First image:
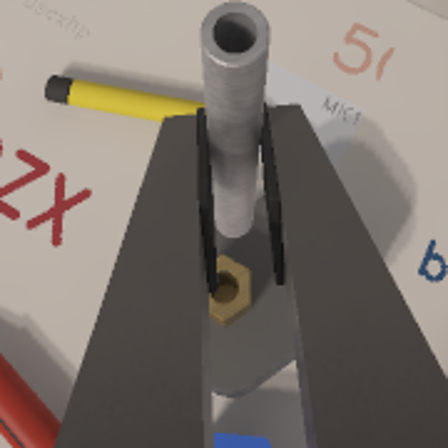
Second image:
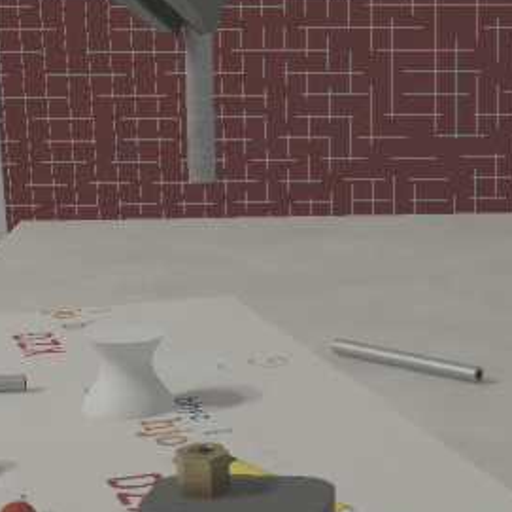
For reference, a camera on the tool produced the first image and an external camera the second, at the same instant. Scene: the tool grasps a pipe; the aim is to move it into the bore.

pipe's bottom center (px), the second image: [202, 181]
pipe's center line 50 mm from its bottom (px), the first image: [234, 143]
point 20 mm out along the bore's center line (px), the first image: [220, 274]
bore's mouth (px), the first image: [223, 287]
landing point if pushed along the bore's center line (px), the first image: [242, 286]
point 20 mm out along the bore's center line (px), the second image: [199, 388]
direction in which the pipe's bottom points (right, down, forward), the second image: [-0.02, 0.95, 0.31]
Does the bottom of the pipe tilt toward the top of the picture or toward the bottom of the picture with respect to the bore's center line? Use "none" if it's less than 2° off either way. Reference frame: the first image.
none
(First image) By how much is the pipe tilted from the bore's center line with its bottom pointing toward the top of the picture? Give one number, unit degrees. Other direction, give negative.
0
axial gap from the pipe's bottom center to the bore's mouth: 84.8 mm
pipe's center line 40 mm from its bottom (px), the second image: [198, 42]
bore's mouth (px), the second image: [202, 449]
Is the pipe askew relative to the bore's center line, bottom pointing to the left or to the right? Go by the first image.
left
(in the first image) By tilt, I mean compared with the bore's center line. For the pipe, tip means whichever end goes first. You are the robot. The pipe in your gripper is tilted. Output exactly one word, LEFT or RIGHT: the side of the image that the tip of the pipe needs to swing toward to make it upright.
RIGHT
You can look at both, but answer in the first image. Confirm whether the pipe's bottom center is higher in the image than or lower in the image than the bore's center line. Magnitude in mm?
higher, 0.1 mm
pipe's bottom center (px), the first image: [233, 216]
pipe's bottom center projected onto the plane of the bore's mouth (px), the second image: [214, 453]
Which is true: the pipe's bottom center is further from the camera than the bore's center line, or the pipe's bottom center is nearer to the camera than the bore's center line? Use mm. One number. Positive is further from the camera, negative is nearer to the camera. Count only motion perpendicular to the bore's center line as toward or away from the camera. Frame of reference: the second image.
-3.8
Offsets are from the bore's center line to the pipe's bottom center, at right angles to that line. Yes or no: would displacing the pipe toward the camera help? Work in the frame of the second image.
No
